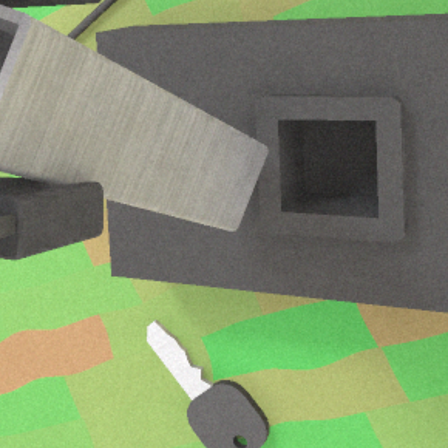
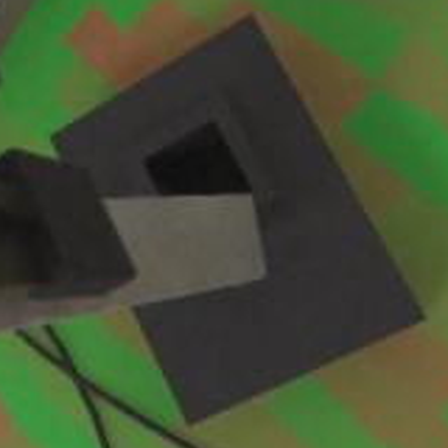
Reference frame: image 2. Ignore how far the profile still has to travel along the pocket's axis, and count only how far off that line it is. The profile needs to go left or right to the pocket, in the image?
Left
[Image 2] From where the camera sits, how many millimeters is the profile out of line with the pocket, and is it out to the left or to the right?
8.6 mm, to the right
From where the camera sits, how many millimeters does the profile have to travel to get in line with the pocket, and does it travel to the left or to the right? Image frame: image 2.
8.6 mm, to the left
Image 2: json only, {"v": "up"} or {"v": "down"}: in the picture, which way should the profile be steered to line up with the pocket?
{"v": "up"}
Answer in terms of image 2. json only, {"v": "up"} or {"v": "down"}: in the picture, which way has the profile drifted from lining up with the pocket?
{"v": "down"}
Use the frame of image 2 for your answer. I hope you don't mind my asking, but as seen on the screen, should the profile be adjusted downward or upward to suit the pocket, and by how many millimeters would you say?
Upward, 19.7 mm
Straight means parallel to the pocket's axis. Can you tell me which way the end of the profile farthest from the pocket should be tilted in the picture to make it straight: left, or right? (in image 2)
Right
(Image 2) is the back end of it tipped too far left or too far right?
left
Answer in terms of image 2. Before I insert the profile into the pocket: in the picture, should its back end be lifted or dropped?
Lifted
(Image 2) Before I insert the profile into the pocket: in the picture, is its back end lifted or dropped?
Dropped
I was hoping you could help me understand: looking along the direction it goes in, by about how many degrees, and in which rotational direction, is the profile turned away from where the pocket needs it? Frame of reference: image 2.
18° clockwise
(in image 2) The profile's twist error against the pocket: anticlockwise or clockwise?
The twist error is clockwise.
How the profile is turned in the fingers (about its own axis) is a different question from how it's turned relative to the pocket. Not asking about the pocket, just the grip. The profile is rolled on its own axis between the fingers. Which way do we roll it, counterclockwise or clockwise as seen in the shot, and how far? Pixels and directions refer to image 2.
Counterclockwise, 18°
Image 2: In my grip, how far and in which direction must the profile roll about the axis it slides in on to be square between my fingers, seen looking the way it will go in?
18° counterclockwise
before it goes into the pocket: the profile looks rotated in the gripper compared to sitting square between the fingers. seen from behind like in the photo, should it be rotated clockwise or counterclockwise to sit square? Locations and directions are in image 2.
counterclockwise
